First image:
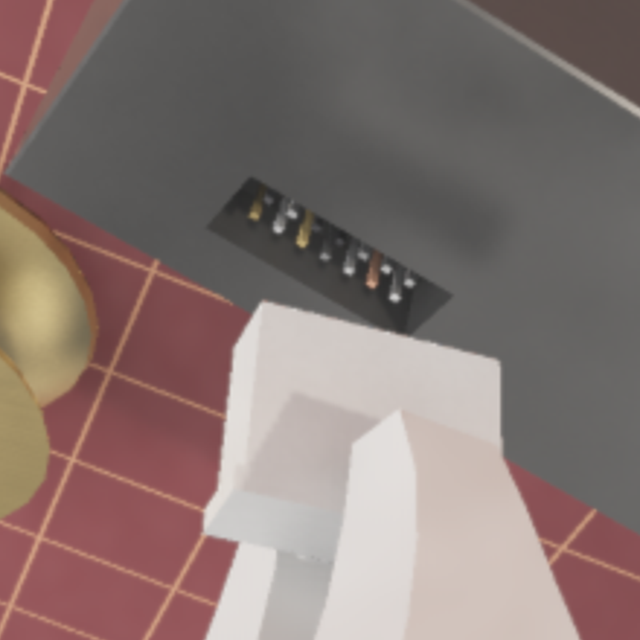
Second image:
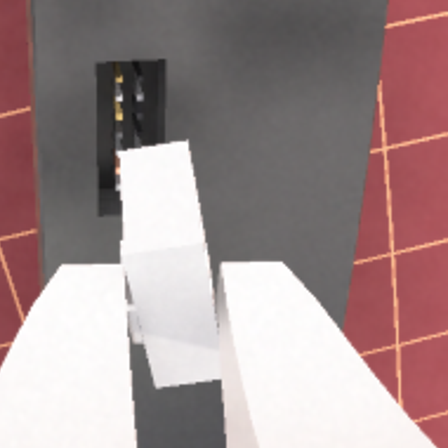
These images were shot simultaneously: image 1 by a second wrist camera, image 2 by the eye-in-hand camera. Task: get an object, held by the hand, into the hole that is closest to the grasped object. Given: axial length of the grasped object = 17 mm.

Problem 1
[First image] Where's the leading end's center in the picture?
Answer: (366, 351)

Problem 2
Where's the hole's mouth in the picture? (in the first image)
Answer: (329, 261)

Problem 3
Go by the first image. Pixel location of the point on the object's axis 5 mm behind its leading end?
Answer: (363, 405)

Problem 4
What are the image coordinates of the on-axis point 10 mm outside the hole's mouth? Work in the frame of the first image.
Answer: (307, 346)

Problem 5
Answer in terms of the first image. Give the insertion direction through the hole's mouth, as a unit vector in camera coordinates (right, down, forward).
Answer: [0.20, -0.59, 0.78]

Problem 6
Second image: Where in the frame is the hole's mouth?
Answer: (131, 140)

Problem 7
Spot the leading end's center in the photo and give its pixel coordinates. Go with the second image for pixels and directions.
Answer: (167, 211)

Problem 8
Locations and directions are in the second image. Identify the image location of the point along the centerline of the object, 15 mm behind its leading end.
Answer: (176, 309)

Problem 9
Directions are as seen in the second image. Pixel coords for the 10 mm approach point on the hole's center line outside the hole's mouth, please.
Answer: (141, 183)

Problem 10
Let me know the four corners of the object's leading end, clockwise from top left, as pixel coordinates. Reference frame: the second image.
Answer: (119, 149), (187, 138), (209, 266), (149, 275)

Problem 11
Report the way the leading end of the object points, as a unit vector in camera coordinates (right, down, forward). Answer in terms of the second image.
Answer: [-0.01, -0.71, 0.70]

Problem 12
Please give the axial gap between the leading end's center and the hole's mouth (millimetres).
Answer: 10 mm

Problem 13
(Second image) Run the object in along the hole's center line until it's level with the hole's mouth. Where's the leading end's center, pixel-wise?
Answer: (155, 167)

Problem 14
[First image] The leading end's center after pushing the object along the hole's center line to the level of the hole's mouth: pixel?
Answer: (385, 265)

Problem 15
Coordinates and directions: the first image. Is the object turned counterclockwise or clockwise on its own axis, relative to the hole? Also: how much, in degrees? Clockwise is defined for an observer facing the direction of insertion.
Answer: counterclockwise, 11°

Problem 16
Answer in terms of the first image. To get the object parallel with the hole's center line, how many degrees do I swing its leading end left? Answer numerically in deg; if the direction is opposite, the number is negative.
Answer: -8

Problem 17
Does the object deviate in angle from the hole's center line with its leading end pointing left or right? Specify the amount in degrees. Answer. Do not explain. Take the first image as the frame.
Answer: left, 8°

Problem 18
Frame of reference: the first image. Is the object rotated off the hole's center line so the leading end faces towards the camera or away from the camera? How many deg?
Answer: towards, 8°

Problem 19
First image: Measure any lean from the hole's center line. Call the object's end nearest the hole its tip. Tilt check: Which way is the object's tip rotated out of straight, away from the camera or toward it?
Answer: The tip is rotated 8° toward the camera.

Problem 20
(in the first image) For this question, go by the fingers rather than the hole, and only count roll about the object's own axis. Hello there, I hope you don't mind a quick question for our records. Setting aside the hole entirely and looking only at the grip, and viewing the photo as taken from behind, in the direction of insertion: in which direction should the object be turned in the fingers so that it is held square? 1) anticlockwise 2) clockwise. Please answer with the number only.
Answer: 2

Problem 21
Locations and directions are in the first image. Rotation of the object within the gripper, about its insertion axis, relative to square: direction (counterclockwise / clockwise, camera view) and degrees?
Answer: counterclockwise, 11°

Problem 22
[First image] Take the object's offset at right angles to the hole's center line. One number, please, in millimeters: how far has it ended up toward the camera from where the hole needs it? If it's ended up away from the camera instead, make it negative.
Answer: +1 mm

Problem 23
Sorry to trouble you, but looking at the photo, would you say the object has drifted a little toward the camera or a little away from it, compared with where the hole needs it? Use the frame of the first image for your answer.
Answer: toward

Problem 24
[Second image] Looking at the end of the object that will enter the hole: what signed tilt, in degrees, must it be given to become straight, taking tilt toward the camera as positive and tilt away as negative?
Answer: -10°

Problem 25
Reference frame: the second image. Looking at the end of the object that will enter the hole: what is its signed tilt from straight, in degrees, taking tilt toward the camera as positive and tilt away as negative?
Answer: 10°

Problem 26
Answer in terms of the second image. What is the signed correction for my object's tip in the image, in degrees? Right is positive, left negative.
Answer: -6°
